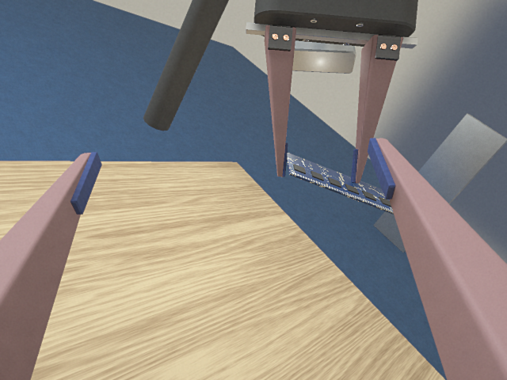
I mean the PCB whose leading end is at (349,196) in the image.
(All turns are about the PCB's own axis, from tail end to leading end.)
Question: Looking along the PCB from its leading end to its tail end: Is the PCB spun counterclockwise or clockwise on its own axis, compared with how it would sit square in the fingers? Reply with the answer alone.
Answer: clockwise
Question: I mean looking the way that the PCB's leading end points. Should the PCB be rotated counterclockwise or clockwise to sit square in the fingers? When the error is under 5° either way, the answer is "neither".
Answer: clockwise
